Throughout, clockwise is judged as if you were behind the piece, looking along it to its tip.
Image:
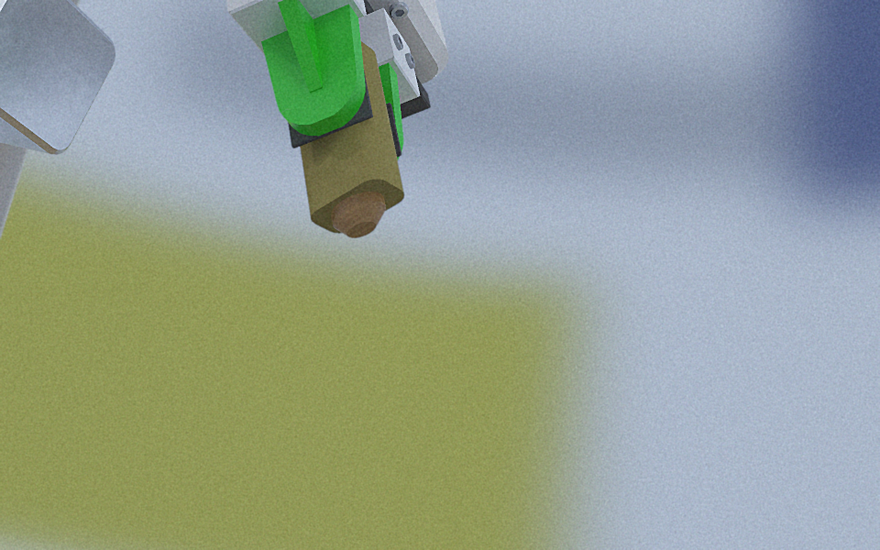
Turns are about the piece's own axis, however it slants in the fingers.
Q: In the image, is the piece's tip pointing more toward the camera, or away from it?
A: Toward

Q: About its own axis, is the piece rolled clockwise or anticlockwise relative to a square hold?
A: Clockwise
